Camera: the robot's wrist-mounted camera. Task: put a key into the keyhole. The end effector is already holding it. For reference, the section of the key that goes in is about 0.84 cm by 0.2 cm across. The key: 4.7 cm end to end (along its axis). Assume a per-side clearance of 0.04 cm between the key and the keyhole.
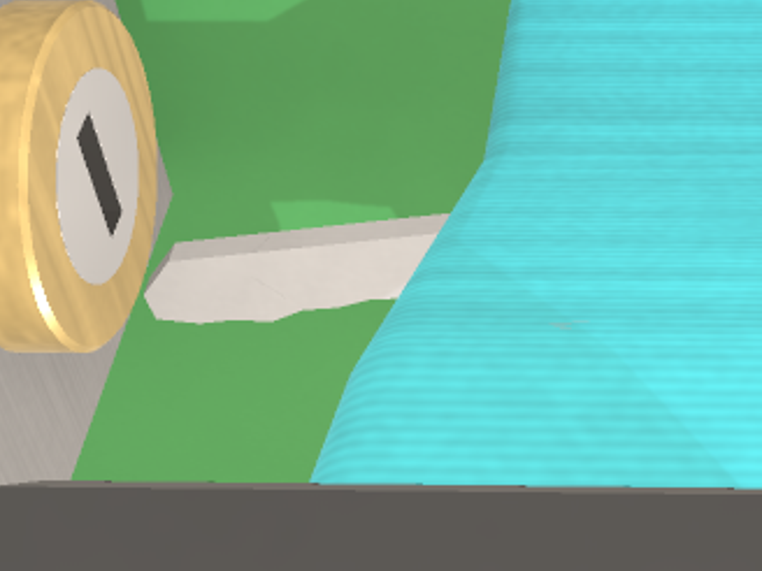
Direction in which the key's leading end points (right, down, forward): [-0.99, 0.11, 0.12]
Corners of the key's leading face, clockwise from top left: (150, 275), (163, 299), (156, 319), (143, 295)
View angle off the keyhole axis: 69.1°
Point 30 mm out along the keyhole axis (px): (549, 178)
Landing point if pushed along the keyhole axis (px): (148, 297)

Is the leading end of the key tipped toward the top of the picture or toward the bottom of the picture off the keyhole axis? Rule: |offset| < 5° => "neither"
Down

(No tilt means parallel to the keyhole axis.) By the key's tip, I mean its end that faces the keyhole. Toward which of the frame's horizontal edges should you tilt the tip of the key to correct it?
Toward the top edge
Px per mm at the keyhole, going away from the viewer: 5.7
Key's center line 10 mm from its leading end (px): (284, 283)
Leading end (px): (153, 297)

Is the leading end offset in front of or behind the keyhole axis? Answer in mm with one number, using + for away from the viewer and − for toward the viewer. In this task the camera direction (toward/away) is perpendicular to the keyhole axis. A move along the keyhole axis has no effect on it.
10

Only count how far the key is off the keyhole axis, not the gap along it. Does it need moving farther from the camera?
No.

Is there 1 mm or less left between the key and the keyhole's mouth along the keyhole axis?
Yes
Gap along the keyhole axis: 0 mm
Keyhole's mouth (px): (99, 176)

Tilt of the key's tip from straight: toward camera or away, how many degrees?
Away, 6.1°

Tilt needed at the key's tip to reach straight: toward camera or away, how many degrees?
Toward, 6.1°
